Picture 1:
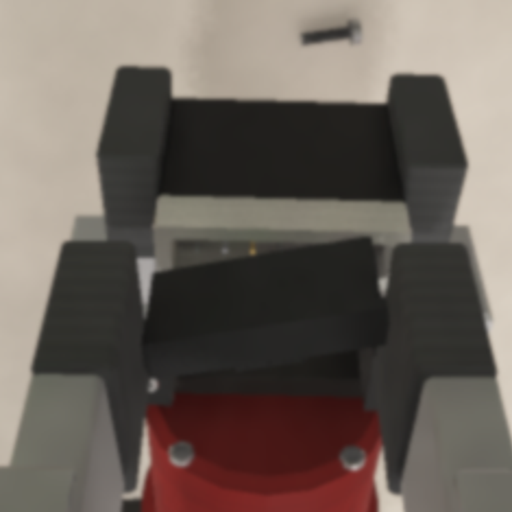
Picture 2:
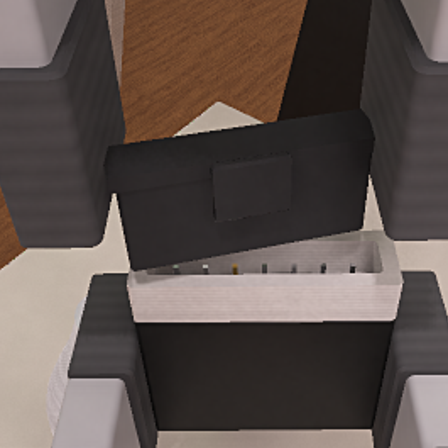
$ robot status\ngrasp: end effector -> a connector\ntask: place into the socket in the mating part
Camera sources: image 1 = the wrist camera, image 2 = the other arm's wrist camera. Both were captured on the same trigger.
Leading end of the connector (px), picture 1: (263, 269)
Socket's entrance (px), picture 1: (281, 259)
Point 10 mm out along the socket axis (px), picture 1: (281, 308)
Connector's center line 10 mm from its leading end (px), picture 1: (263, 319)
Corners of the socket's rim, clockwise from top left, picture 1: (170, 239), (393, 244), (387, 279), (172, 273)
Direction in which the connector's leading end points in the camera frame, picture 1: [0.01, -0.70, 0.71]
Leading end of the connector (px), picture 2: (245, 236)
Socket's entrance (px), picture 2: (264, 257)
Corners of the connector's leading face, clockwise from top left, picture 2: (125, 242), (347, 203), (364, 230), (131, 273)
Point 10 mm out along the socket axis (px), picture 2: (264, 198)
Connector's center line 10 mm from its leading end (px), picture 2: (243, 174)
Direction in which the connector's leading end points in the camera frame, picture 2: [0.01, 0.70, 0.71]
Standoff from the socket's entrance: 3.1 mm
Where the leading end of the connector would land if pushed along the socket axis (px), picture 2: (246, 253)
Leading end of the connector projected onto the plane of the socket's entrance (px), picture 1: (263, 254)
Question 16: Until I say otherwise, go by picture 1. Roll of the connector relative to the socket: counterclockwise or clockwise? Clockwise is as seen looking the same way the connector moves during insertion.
Counterclockwise
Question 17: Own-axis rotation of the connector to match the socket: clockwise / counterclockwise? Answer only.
Clockwise
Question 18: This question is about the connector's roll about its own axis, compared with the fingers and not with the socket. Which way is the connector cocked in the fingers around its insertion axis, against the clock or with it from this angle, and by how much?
Against the clock, 14°
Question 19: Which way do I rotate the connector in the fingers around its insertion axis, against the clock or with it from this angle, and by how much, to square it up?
With the clock, 14°
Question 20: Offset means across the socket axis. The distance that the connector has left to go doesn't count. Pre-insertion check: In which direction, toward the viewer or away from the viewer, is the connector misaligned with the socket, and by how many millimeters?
Toward the viewer, 1.0 mm
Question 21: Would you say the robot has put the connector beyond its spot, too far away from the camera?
No
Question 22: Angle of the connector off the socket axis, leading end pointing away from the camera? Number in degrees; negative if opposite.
0
